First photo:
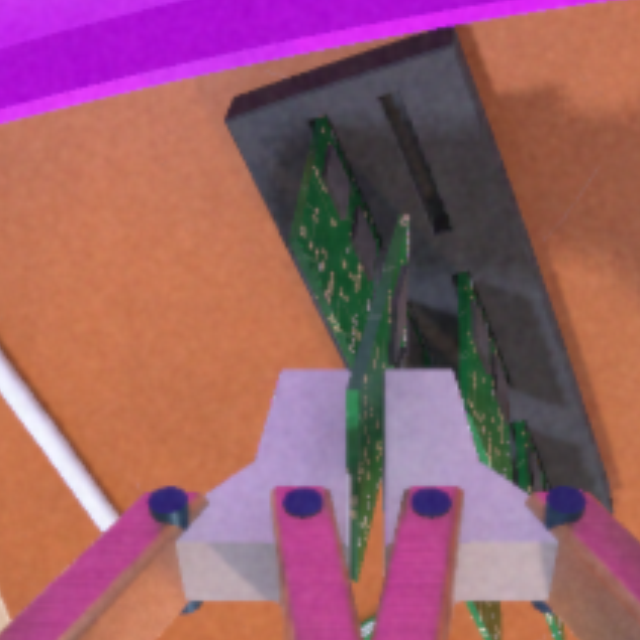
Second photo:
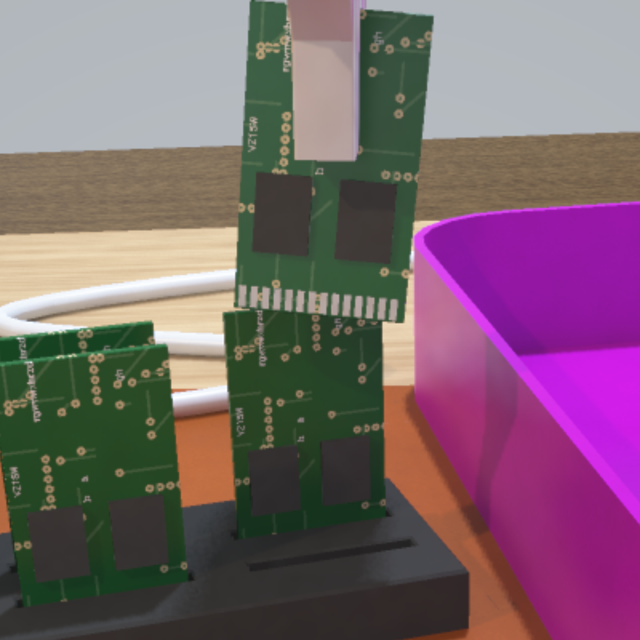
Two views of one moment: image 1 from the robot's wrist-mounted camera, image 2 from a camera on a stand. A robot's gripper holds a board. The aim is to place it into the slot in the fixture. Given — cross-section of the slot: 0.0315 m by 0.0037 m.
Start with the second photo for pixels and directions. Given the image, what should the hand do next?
Swing the board's rear end 6.4° left and 4.8° closer to the camera, pivoting on its tip. Twist it 21.0° counterclockwise, as seen from its rear end. Shift the board 1 mm right and 2 mm closer to the camera. Then push it straight in.

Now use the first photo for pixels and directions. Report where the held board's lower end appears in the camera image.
[402, 300]

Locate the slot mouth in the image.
[416, 165]

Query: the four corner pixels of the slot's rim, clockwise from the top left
[378, 97], [397, 91], [451, 229], [434, 234]

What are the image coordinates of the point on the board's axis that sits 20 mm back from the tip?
[385, 365]

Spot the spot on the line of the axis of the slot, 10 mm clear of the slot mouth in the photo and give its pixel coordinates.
[415, 190]

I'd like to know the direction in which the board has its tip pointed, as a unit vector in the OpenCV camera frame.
[0.15, -0.52, 0.84]

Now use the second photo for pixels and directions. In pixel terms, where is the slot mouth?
[332, 553]

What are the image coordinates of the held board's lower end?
[318, 314]

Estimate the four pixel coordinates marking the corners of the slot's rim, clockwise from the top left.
[247, 562], [410, 537], [416, 544], [252, 570]

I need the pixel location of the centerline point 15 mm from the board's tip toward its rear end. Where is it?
[325, 226]

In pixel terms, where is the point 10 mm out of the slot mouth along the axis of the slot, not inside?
[330, 503]

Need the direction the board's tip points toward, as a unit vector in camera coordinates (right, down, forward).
[-0.07, 0.93, 0.37]

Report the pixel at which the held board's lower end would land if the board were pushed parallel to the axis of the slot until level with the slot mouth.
[327, 549]

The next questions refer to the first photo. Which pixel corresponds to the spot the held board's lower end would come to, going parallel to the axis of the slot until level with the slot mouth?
[408, 170]

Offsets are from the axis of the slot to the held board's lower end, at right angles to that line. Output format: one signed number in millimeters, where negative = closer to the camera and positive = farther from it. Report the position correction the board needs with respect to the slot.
-1

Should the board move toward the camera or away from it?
toward
